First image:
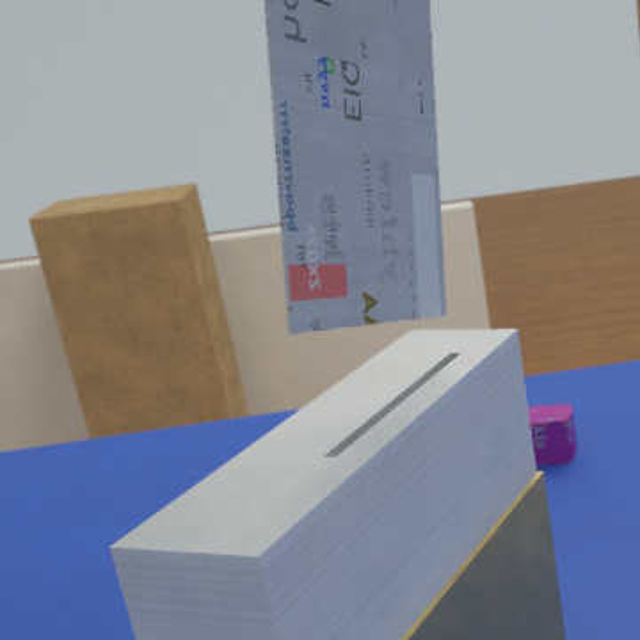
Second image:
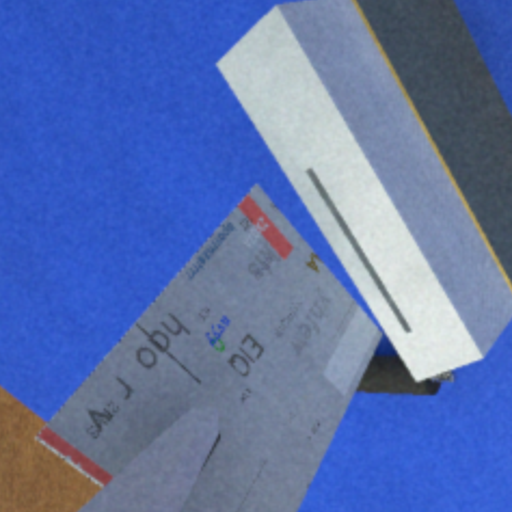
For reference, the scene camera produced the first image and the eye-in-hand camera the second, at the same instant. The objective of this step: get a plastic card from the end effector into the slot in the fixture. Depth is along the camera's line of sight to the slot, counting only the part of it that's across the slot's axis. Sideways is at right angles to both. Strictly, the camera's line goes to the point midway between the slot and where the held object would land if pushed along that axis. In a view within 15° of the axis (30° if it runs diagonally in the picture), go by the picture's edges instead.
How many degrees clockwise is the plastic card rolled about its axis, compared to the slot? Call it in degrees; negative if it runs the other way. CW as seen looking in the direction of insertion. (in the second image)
2.7
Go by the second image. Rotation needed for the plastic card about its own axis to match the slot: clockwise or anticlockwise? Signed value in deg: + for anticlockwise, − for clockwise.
2.7
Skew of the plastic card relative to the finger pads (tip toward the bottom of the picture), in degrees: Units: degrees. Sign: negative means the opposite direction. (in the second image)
-23.2
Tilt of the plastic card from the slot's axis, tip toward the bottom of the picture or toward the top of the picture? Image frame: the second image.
up
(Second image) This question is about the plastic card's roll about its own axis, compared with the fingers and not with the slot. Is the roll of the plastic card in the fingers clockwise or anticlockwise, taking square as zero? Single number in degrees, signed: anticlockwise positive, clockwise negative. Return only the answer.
32.4
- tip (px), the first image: [376, 323]
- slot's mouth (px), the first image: [399, 399]
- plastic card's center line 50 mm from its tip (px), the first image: [359, 47]
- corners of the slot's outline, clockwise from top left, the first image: [323, 456], [450, 352], [461, 352], [336, 456]
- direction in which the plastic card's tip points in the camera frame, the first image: [0.04, 0.99, 0.14]
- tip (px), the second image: [323, 264]
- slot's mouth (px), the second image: [361, 254]
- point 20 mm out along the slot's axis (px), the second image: [325, 281]
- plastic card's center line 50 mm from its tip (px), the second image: [241, 393]
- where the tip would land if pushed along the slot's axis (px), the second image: [353, 242]
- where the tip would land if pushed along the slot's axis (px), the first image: [391, 406]
